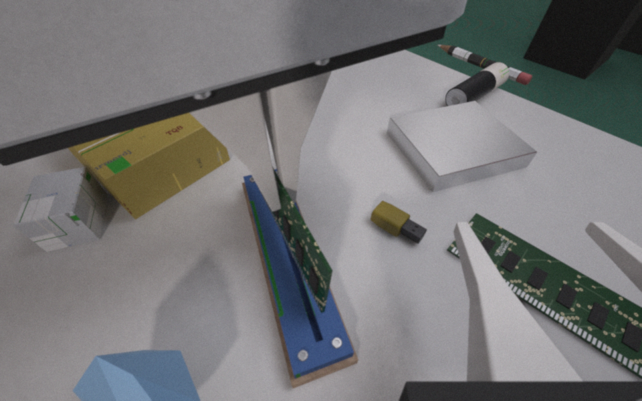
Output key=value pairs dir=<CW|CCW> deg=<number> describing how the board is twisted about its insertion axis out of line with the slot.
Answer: dir=CCW deg=8
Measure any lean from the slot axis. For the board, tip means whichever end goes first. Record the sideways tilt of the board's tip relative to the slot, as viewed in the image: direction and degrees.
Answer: Left, 4°
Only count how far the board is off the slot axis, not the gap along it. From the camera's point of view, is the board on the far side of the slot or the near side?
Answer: The far side
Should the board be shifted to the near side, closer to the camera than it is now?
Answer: Yes
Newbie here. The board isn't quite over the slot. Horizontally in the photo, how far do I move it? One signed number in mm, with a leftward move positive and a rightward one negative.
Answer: -3 mm
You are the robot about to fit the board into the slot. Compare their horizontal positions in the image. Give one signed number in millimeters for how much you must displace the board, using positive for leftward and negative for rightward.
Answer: -3 mm
